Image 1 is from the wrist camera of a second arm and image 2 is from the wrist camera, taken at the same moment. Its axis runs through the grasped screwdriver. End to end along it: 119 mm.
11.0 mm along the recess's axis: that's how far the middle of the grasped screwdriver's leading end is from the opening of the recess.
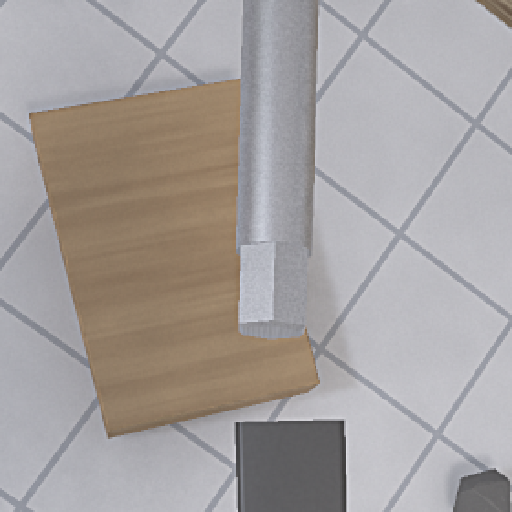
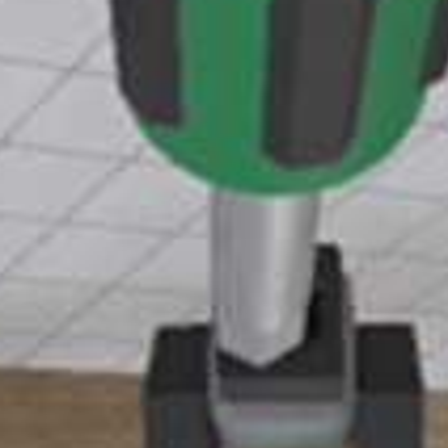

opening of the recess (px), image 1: (289, 422)
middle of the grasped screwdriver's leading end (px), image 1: (271, 332)
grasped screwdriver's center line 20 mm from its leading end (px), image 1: (276, 172)
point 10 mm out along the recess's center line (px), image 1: (287, 344)
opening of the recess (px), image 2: (279, 309)
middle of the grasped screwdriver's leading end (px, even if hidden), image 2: (257, 322)
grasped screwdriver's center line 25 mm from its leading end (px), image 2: (263, 226)
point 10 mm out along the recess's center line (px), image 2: (277, 283)
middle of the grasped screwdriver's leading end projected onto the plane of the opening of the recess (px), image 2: (261, 350)
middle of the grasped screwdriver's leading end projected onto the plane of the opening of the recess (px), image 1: (273, 422)

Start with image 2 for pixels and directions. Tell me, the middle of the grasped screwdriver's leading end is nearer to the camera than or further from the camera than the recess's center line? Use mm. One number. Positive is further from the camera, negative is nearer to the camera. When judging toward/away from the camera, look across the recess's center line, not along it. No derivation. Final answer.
-4.2

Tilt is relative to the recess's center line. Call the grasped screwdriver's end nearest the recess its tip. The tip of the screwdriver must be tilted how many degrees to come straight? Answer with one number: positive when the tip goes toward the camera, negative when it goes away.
-4°

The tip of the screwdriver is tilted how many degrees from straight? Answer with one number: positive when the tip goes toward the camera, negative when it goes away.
+4°

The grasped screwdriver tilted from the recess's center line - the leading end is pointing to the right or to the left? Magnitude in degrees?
left, 4°
